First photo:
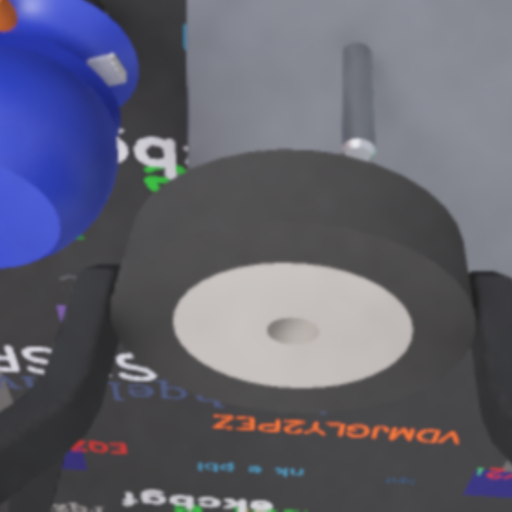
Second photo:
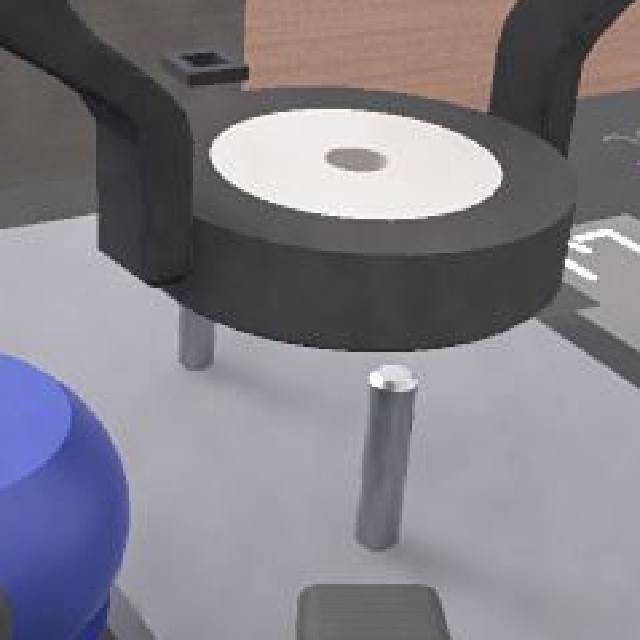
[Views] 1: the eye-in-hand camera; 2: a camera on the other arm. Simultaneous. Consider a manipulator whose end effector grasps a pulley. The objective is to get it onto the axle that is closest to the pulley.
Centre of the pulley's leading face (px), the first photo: (297,256)
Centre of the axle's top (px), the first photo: (358,155)
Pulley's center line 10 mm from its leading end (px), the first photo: (294,312)
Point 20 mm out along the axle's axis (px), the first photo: (359,245)
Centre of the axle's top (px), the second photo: (394,373)
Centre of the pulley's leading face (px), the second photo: (348,250)
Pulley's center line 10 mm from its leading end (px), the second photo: (354,181)
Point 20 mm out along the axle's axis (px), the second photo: (408,250)
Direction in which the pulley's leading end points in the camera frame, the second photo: [-0.08, 0.85, 0.53]
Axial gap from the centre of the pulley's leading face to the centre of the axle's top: 22.4 mm
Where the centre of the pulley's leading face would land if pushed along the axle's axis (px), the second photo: (336,392)
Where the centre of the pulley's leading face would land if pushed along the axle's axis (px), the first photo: (304,153)
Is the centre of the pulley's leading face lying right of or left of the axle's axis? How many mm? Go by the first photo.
10.8 mm left
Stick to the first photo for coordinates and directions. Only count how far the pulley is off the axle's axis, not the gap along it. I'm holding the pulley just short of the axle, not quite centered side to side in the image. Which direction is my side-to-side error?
Leftward.
